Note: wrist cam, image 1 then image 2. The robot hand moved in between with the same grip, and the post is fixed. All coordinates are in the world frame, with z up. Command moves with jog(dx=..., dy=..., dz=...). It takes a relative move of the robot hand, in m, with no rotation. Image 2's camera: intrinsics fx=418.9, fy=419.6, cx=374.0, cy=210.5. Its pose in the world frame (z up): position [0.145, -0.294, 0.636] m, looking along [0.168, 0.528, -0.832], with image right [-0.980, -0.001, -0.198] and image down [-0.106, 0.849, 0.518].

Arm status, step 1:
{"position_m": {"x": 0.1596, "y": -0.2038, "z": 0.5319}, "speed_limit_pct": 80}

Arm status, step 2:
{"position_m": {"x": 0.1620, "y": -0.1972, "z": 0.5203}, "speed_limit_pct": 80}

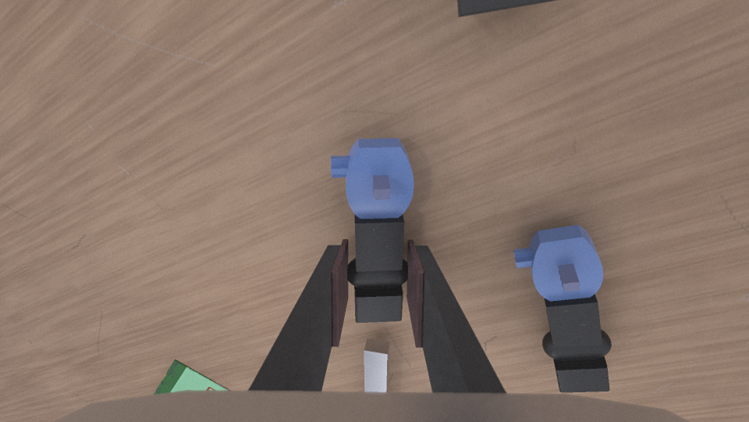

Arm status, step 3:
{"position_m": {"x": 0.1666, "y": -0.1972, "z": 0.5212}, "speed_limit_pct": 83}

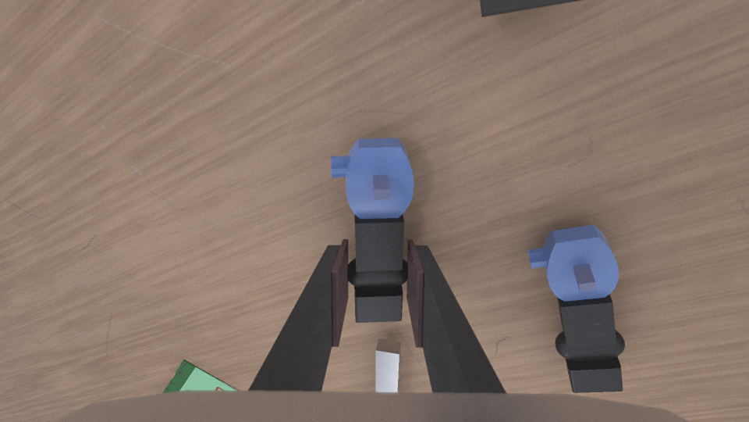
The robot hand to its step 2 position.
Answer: jog(dx=-0.0046, dy=0.0000, dz=-0.0009)
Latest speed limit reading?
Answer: 83%
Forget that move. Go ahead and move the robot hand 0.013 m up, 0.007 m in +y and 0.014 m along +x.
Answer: jog(dx=0.0140, dy=0.0070, dz=0.0130)
